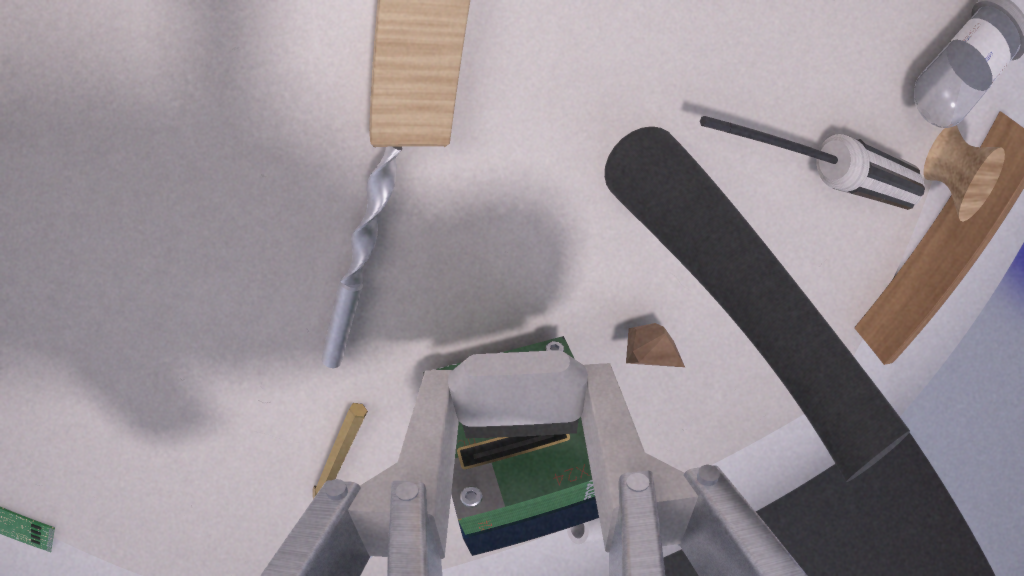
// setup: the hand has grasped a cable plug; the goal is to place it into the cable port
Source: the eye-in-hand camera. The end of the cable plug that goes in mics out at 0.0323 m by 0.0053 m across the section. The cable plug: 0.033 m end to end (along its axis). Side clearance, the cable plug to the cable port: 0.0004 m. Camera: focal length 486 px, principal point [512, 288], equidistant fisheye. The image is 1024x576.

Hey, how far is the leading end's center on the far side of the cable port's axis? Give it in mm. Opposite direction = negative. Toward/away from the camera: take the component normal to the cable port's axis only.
0.4
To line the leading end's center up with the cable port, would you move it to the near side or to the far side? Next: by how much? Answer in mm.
near side, 0.4 mm
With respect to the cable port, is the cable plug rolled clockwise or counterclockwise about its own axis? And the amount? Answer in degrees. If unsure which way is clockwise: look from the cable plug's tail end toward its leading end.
clockwise, 15 degrees
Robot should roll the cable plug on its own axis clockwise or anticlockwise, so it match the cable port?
anticlockwise
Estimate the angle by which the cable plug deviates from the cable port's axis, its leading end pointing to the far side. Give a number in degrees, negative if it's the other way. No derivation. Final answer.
0
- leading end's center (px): [521, 428]
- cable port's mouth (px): [513, 444]
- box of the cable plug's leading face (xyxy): [466, 418, 576, 438]
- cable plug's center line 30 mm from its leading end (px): [517, 370]
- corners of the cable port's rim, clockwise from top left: [459, 450], [561, 422], [567, 437], [464, 467]
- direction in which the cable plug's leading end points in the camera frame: [0.05, 0.71, 0.70]
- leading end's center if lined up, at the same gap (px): [512, 430]
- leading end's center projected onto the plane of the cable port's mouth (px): [522, 442]
